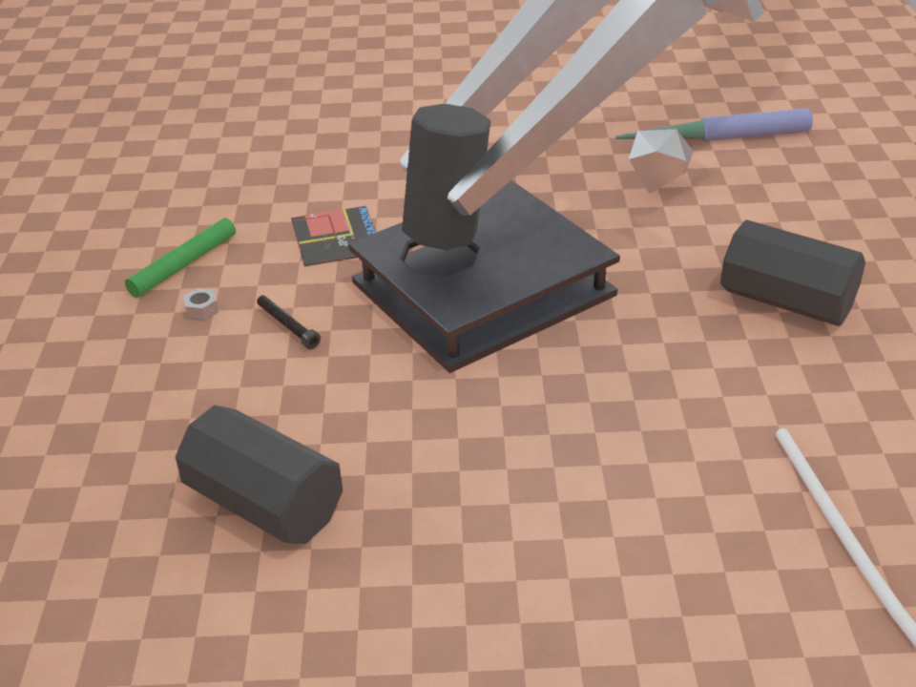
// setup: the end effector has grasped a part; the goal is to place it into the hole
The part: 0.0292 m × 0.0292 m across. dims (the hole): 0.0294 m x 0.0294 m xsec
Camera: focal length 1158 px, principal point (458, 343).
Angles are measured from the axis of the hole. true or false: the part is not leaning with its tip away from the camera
true
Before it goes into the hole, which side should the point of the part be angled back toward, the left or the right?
It should be angled back toward the right.
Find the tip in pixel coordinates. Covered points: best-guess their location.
(439, 232)
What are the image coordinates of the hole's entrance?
(440, 253)
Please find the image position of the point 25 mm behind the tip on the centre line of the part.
(445, 176)
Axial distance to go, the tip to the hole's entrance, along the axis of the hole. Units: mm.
10.0 mm
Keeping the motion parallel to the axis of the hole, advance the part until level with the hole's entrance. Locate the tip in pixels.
(440, 252)
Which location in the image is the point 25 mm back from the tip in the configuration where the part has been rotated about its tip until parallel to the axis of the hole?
(436, 179)
